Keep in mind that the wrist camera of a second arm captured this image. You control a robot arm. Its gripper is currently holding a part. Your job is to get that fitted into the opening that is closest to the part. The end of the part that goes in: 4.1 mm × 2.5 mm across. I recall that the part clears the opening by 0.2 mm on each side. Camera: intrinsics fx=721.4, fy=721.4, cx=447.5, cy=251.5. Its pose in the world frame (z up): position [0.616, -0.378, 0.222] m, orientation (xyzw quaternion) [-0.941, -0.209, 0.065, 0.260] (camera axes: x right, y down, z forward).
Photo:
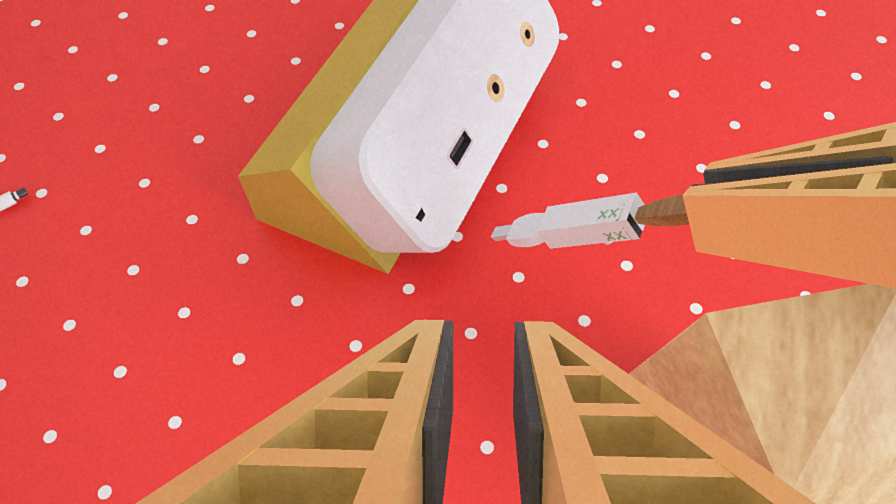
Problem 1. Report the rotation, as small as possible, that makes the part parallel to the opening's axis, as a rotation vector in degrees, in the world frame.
[1, 5, -2]
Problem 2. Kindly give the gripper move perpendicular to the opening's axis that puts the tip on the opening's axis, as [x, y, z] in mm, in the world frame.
[-5.2, 0.9, 7.5]
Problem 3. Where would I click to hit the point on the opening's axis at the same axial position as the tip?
(481, 212)
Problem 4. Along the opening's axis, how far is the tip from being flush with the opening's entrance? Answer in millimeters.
25 mm
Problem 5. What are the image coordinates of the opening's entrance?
(420, 215)
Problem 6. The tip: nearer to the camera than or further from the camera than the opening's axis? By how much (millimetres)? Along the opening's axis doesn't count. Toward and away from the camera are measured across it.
further, 6 mm
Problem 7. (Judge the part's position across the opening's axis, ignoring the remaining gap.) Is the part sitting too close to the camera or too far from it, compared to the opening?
Too far
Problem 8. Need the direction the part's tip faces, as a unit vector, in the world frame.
[-0.77, -0.04, -0.64]
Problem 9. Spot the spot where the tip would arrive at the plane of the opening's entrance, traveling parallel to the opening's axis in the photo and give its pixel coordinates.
(435, 235)
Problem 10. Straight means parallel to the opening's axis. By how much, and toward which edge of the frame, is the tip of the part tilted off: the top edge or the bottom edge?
5° toward the bottom edge
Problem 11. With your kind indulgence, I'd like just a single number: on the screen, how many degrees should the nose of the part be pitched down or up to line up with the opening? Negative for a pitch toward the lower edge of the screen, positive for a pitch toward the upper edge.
+5°
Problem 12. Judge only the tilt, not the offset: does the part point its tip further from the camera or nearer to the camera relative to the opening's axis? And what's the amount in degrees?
further, 2°
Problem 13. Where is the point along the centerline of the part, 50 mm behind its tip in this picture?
(642, 215)
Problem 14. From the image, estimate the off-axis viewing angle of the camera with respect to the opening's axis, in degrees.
45°
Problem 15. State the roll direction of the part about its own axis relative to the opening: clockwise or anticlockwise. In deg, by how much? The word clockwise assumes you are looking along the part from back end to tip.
clockwise, 1°
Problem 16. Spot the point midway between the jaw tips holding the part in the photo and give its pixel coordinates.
(703, 206)
